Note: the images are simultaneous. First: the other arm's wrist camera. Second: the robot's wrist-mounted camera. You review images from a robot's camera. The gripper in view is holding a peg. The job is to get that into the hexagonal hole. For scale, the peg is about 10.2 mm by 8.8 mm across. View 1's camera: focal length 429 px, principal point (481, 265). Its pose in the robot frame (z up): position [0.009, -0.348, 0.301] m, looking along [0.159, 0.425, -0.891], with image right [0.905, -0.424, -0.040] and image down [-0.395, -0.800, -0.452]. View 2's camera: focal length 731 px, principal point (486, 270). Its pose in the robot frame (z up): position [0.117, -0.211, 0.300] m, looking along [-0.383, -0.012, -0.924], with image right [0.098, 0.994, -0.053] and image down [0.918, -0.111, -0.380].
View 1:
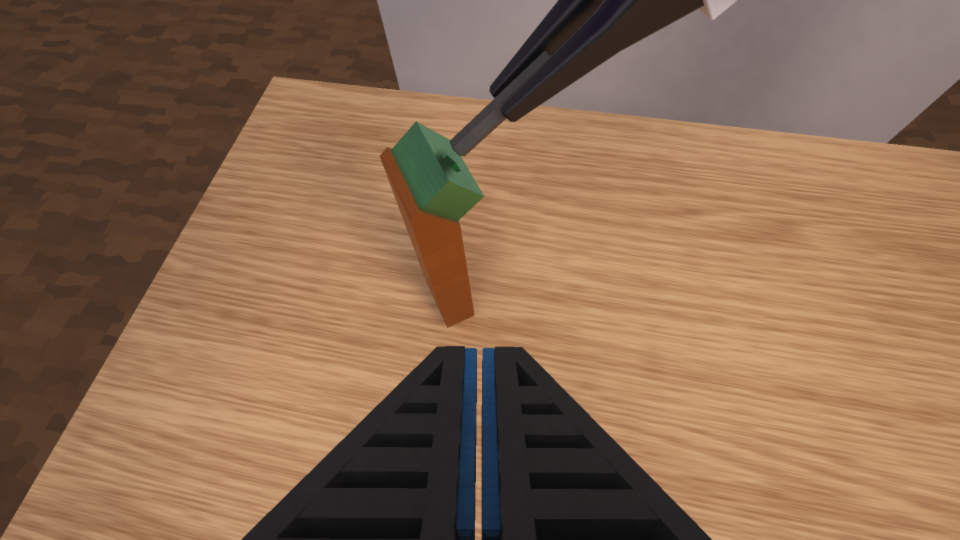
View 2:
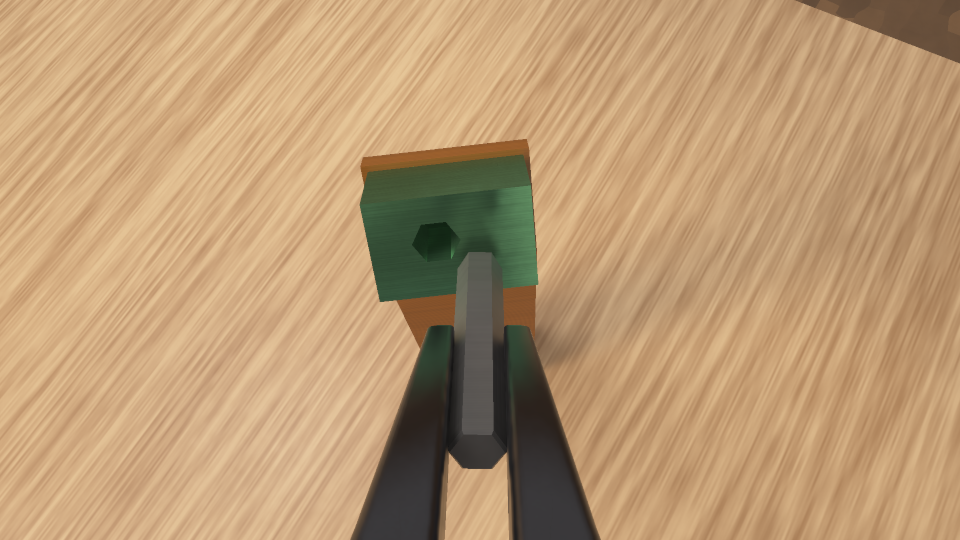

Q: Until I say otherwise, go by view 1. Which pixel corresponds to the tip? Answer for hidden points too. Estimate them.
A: (456, 149)
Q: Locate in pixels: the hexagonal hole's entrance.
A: (451, 163)
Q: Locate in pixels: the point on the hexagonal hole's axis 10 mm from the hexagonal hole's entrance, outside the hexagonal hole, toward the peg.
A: (466, 148)
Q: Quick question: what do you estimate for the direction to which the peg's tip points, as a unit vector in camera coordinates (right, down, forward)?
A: [-0.73, 0.54, 0.41]
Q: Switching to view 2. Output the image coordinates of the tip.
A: (480, 267)
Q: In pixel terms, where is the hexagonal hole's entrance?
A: (436, 242)
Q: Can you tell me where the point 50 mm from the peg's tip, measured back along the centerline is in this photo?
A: (477, 422)
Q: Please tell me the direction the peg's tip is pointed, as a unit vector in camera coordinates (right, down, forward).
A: [0.00, -0.53, 0.85]
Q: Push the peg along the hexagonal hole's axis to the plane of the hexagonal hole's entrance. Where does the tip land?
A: (479, 261)
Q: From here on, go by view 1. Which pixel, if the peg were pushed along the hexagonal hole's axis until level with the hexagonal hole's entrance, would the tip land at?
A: (452, 153)
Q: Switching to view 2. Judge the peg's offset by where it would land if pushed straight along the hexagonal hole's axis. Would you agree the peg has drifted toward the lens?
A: No
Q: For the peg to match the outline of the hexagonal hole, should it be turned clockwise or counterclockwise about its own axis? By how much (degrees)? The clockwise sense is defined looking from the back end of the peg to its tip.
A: Counterclockwise, 7 degrees
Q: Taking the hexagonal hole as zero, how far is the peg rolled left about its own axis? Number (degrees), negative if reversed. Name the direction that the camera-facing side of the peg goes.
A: -7
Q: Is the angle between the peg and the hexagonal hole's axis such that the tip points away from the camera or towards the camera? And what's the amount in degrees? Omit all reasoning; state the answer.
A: Towards, 2 degrees
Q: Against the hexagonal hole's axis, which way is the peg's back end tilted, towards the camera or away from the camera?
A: Away
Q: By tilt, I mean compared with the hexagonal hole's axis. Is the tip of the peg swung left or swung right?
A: It's swung right.
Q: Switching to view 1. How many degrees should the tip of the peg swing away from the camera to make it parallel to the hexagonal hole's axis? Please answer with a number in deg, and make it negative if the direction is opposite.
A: -1
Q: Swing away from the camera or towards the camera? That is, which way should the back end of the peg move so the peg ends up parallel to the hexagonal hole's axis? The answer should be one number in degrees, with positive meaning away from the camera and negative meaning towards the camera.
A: 1
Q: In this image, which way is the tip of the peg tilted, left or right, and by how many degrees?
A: Left, 3 degrees
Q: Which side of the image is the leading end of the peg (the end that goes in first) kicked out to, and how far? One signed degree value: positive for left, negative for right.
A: 3°
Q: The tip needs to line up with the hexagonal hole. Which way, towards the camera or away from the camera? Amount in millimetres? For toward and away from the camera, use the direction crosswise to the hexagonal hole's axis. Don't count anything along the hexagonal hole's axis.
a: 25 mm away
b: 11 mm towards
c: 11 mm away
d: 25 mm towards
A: b
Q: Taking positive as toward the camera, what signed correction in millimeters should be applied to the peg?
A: +11 mm
